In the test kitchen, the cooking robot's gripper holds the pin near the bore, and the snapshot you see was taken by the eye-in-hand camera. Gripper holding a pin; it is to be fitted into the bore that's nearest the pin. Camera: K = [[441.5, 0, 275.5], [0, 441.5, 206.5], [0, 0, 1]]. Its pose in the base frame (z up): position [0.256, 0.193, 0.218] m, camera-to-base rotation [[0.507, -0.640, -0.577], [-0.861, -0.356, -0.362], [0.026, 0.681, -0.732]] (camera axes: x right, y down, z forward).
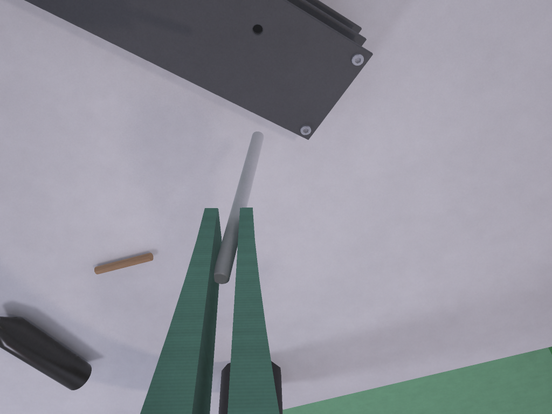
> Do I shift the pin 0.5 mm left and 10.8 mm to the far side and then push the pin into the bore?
Not yet. That move goes the wrong way. Swing the pin's back end 7.8 degrees right and 2.3 degrees to the far side, pivoting on its tip. Move the pin 0.5 mm left and 10.8 mm to the near side. Then guide it straight in.
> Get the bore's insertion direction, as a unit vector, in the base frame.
[0.00, 0.00, -1.00]
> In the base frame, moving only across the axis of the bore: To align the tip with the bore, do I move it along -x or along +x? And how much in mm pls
9.3 mm +x
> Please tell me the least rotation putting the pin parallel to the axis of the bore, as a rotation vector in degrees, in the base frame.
[8, 2, 0]
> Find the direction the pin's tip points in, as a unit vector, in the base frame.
[0.03, -0.14, -0.99]
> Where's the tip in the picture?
(258, 136)
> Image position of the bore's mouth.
(257, 29)
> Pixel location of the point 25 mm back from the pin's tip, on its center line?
(247, 176)
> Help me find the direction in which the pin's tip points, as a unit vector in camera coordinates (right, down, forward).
[0.11, -0.64, 0.76]
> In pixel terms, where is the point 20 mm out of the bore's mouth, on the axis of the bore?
(257, 47)
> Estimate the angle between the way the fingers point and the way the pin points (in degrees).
8.1
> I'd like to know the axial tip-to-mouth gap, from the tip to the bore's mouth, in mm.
71.7
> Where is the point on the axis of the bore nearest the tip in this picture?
(256, 110)
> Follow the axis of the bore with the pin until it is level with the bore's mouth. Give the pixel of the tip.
(258, 52)
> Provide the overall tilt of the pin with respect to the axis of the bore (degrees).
8.1
